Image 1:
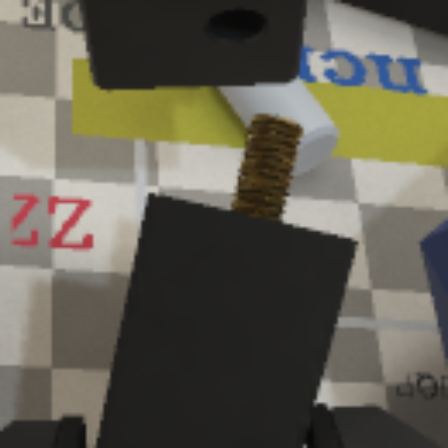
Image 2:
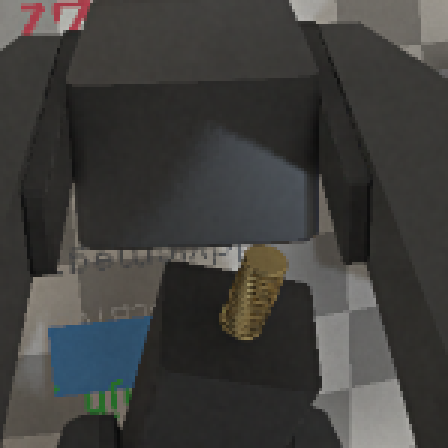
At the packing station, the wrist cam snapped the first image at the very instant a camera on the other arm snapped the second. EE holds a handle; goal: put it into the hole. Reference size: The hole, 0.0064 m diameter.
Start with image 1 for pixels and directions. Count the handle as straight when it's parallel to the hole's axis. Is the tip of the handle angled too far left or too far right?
Too far right
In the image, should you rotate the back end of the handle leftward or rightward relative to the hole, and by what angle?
Rightward, 16°
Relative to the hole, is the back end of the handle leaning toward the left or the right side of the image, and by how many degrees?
Toward the left side, 16 degrees
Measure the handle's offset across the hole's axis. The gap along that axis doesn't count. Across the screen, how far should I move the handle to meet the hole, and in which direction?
3.7 mm to the left
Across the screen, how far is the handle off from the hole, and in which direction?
3.7 mm to the right
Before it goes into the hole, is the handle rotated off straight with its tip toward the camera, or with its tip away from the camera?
It's rotated with its tip toward the camera.
